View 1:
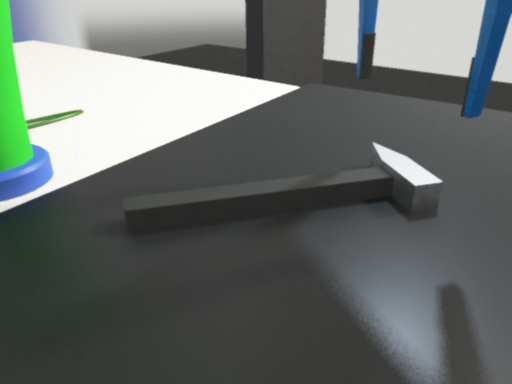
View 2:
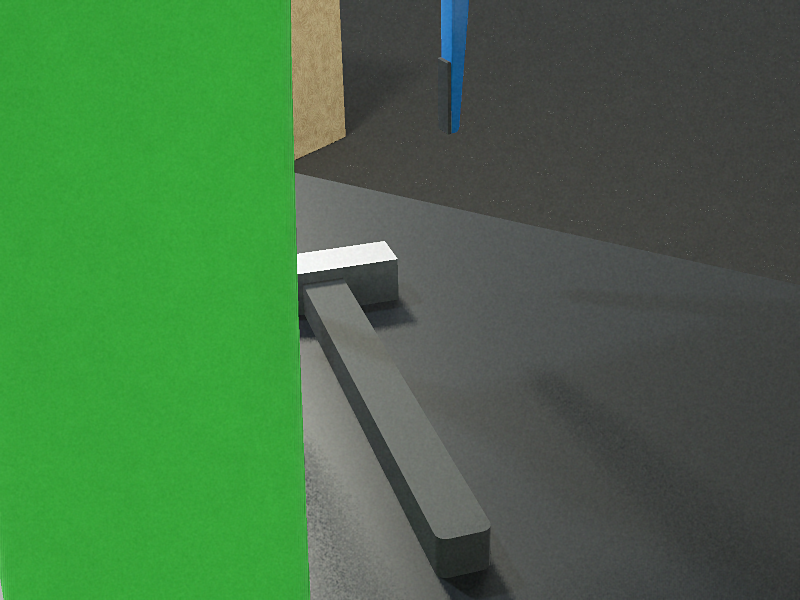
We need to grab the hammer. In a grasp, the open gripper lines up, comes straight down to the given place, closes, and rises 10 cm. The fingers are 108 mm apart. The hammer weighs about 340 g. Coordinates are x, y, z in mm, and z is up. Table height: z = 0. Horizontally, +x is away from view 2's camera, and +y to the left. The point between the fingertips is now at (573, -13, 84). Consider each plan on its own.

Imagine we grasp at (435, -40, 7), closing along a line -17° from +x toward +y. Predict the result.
It swings in the fingers, since they grip too far from its center of mass.

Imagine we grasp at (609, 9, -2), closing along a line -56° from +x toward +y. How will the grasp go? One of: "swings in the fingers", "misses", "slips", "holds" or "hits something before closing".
hits something before closing

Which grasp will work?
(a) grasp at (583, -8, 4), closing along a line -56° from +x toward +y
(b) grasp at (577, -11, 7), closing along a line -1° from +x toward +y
(a)

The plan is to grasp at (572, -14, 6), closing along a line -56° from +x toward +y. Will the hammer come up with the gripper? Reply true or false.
true

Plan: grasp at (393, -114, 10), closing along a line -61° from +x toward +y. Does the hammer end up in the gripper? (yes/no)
no

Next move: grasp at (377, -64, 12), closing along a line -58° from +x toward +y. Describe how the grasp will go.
It swings in the fingers, since they grip too far from its center of mass.

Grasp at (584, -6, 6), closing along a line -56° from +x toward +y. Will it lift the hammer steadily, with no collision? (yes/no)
yes

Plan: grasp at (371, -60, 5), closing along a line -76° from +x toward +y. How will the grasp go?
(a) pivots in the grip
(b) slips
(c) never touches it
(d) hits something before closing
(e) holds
a
